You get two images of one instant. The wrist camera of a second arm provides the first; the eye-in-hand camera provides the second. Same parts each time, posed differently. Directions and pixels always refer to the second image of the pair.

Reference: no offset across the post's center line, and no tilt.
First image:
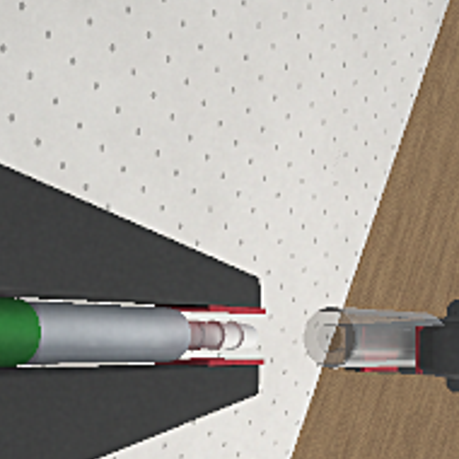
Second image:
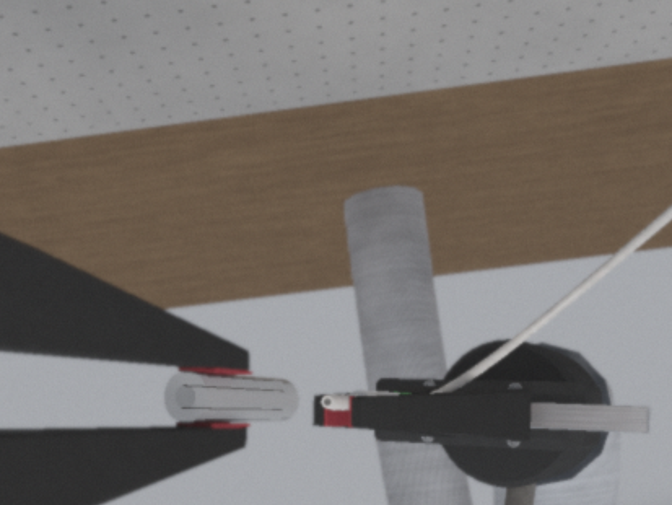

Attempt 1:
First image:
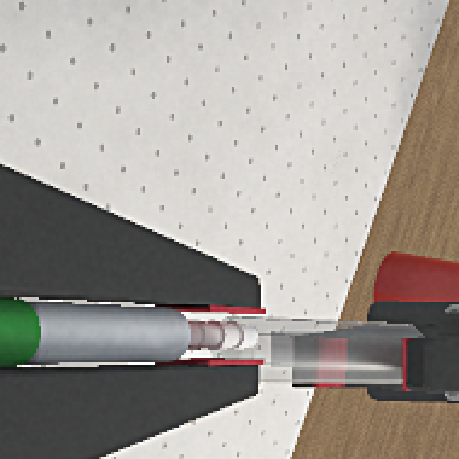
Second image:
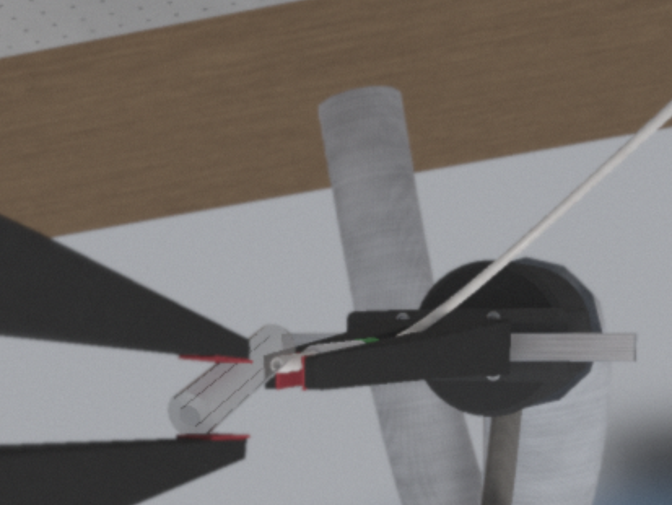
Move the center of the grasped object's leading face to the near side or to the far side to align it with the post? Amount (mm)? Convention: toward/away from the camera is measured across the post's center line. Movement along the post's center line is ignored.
far side, 2.4 mm
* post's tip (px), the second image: (276, 364)
